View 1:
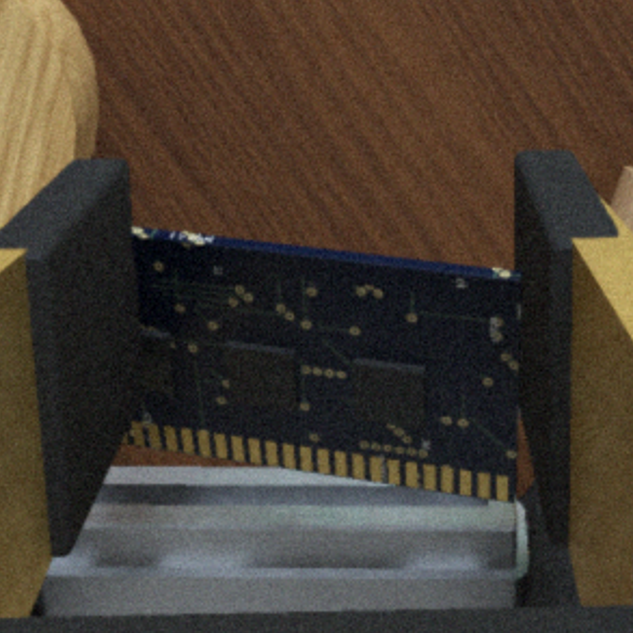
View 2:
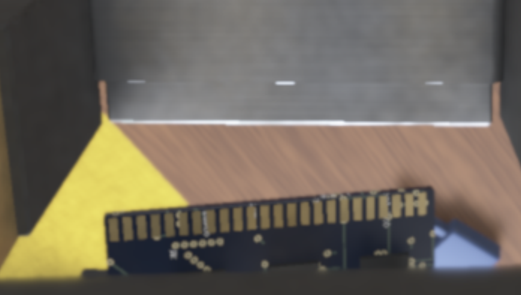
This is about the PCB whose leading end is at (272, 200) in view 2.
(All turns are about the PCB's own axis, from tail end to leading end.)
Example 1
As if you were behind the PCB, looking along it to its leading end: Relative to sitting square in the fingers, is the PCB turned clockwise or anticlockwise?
clockwise

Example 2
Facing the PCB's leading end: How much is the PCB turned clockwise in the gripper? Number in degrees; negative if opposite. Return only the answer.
-14

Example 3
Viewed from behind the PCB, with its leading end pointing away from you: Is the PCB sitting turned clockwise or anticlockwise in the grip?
clockwise

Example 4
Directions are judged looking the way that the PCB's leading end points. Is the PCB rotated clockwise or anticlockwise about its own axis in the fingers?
clockwise
